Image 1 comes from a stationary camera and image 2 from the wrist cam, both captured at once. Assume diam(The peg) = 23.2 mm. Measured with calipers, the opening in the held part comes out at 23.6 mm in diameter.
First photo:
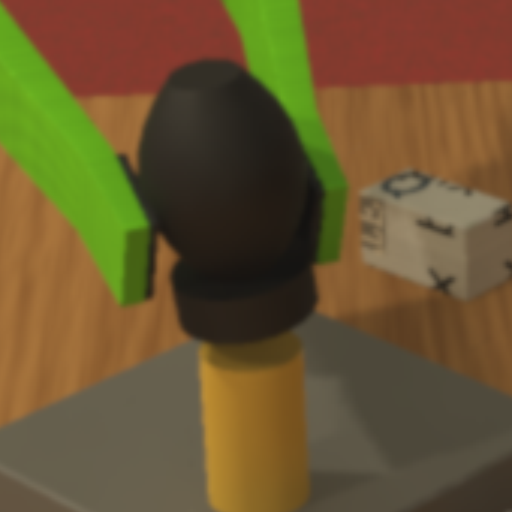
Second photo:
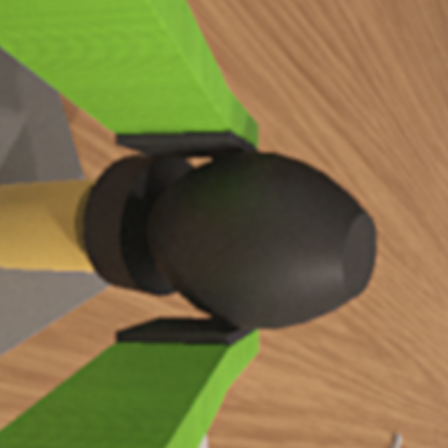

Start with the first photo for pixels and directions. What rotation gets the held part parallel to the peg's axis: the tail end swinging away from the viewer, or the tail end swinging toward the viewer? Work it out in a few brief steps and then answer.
If it were straight, the held part would be seen about 63° from end-on
It's seen about 62° from end-on
Its tail end leans 63 - 62 = 1° toward the viewer, so its leading end points away from the viewer
Answer: Away
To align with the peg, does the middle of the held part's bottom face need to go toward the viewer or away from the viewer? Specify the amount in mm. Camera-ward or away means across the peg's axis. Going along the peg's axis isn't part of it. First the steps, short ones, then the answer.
The first photo: leading end at (248,309), peg at (251,347)
The second photo: leading end at (134,222), peg at (111,224)
Let g be the gap along the axis, d the offset away from the first photo's camera, and s the offset to the right in the first photo
s ≈ 0.0 mm
In the first photo it looks 8.7 mm out along the axis: 0.89 g + 0.46 d = 8.7
In the second photo it looks 5.1 mm out along the axis: 0.7 g - 0.67 d + 0.24 s = 5.1
Solving: g = 8.9 mm, d = 1.7 mm
Answer: 1.7 mm toward
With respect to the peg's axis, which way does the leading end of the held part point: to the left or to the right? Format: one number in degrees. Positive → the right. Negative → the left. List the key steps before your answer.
Leading end at (248,309)
50 mm back along its center line: (210,110)
If it were straight, that would be at (236,104)
The difference has a component of 26.2 px to the left
At about 4.62 px/mm, that's 26.2 / 4.62 = 5.7 mm
Its tail end leans asin(5.7 / 50) = 7° that way, so its leading end points to the right
Answer: 7
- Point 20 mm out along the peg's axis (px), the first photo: (246,268)
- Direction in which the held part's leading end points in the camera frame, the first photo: [0.11, 0.90, 0.43]
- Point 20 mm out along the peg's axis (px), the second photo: (174,224)
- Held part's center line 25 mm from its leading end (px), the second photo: (219,234)
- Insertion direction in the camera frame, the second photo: [-0.87, 0.00, 0.49]
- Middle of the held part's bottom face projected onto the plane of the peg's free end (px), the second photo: (107,222)
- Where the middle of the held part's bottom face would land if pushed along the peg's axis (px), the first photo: (250,344)
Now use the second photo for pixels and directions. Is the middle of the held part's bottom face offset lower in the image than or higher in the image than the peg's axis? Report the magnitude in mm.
0.6 mm higher
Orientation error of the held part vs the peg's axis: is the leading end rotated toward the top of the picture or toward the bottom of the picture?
Up
